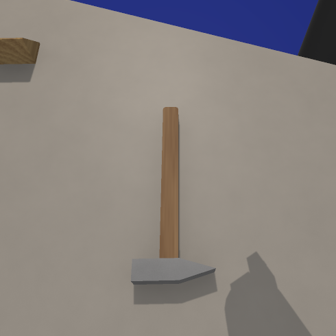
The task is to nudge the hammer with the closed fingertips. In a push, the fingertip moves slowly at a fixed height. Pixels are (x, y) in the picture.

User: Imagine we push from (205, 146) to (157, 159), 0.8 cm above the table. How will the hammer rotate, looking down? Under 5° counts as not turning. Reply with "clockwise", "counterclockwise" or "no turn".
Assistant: counterclockwise
